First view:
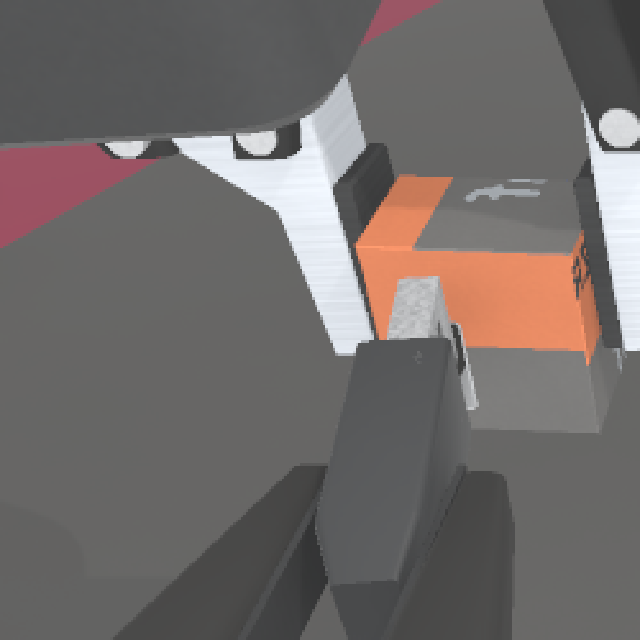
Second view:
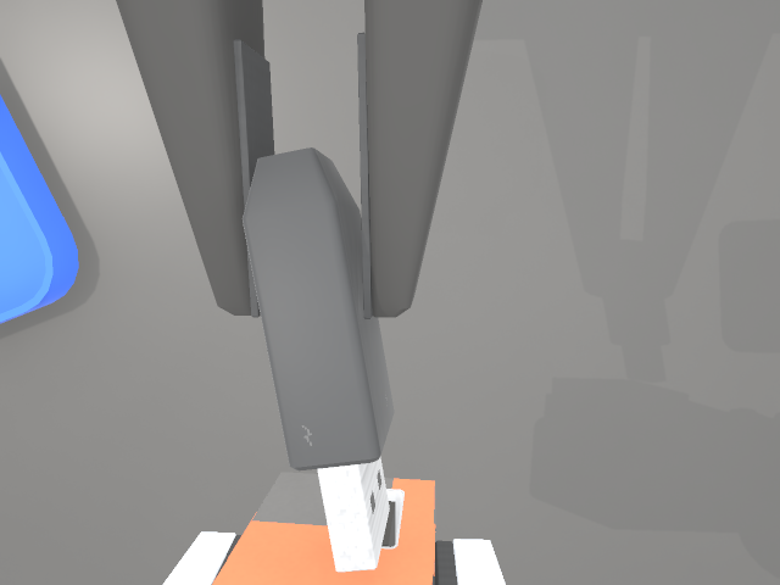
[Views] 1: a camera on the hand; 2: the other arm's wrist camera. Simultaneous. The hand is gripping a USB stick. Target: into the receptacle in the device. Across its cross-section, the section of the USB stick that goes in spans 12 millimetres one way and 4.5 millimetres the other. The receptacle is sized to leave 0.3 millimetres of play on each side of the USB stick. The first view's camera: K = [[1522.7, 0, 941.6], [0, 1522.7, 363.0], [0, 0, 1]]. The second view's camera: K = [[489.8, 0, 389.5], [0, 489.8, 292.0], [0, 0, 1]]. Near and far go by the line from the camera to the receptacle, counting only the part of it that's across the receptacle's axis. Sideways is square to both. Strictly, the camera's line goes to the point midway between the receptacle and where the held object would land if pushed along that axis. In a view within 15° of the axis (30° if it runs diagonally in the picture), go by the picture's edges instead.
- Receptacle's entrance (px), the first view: [445, 365]
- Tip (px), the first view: [429, 318]
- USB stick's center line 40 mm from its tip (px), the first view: [380, 580]
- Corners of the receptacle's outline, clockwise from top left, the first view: [414, 322], [457, 323], [475, 407], [434, 405]
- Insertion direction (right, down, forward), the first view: [0.04, -0.60, 0.80]
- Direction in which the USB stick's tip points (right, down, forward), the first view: [-0.14, -0.64, 0.75]
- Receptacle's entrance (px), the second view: [380, 515]
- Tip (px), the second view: [365, 538]
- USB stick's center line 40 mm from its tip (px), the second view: [304, 198]
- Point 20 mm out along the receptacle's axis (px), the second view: [380, 375]
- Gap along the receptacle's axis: 3.1 mm
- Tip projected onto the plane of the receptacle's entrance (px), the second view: [365, 562]
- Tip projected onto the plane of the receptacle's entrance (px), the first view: [437, 302]

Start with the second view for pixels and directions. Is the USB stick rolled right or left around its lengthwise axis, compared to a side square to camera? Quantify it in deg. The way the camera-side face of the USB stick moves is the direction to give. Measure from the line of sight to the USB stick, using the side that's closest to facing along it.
Left, 15°

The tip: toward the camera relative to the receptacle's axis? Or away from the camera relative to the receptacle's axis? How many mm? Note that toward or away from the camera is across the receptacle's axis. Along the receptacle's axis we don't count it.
Toward, 9.0 mm

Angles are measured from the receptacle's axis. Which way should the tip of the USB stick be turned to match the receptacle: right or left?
Left

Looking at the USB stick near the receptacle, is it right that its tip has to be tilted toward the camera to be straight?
No

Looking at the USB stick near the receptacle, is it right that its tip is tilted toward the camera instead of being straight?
Yes

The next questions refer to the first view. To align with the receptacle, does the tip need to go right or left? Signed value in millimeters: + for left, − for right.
-4.1

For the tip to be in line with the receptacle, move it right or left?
Right
